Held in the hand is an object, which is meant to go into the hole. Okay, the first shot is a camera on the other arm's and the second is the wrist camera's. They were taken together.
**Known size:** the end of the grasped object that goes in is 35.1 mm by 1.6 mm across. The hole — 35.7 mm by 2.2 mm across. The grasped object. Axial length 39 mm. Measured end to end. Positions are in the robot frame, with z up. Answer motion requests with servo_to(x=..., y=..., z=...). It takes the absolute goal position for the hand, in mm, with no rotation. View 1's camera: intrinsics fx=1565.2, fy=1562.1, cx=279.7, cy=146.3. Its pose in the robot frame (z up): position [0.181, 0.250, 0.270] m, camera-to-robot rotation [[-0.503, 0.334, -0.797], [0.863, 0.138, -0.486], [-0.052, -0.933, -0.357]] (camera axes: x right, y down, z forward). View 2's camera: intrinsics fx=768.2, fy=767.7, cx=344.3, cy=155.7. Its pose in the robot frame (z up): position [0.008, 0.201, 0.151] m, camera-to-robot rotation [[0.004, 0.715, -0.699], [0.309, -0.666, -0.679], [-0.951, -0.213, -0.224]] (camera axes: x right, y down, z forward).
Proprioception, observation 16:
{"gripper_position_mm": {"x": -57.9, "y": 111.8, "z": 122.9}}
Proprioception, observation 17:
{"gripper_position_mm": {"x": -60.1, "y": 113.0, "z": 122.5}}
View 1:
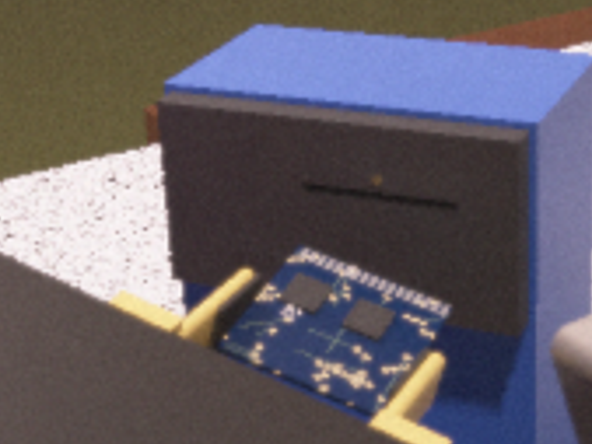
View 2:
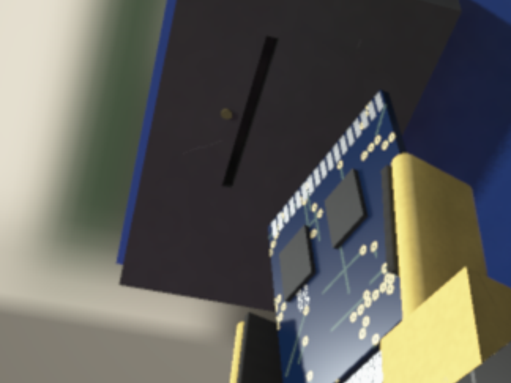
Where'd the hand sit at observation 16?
{"x": -57.9, "y": 111.8, "z": 122.9}

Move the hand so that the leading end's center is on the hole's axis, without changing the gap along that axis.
servo_to(x=-59.8, y=109.1, z=135.5)
